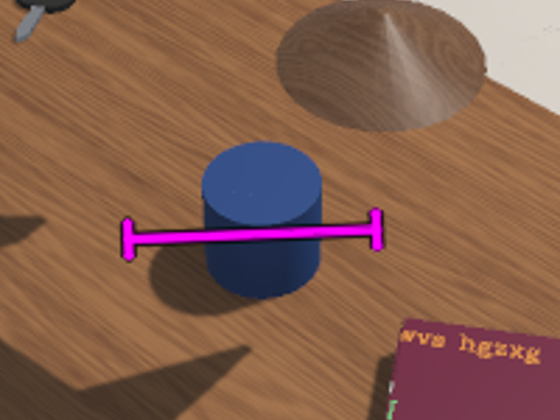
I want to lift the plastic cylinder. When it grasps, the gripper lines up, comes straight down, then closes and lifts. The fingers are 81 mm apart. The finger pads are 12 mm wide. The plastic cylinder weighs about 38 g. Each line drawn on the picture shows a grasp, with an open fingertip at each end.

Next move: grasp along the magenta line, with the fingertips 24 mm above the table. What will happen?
It's held firmly, and lifts cleanly.
